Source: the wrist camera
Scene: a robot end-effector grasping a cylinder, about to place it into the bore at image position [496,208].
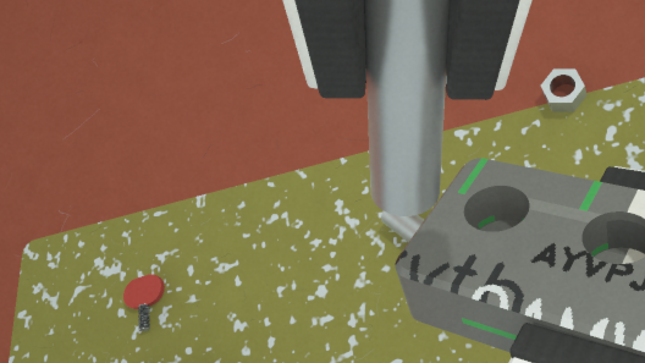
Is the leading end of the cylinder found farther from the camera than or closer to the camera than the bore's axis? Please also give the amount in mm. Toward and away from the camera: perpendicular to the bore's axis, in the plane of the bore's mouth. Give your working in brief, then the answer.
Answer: Tip at (405, 190), bore at (496, 208)
Gap along the axis ≈ 19.8 mm
Pushed straight in, it lands at (425, 257)
Its miss has a component of 31.9 px closer to the camera
Scale that way ≈ 3.23 px/mm
Offset = 31.9 / 3.23 = 9.9 mm
So: 9.9 mm closer

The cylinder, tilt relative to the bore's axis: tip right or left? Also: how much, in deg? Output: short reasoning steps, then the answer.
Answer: Tip at (405, 190)
30 mm back along its center line: (406, 70)
If it were straight, that would be at (368, 64)
The difference has a component of 36.2 px right
At about 5.77 px/mm, that's 36.2 / 5.77 = 6.3 mm
Its back end leans asin(6.3 / 30) = 12° that way, so its tip points left
So: 12° left

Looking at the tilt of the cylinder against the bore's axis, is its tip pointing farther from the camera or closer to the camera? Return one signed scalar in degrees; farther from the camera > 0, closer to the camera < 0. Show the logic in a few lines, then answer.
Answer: If it were straight, the cylinder would be seen about 50° from end-on
It's seen about 43° from end-on
Its back end leans 50 - 43 = 7° closer to the camera, so its tip points farther from the camera
So: 7

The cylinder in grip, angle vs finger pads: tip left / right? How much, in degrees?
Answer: 0°
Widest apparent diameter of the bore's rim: 66 px
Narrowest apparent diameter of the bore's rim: 45 px
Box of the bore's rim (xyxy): [463, 185, 529, 231]
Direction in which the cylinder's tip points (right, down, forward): [-0.01, 0.72, 0.69]
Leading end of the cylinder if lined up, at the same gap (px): (482, 139)
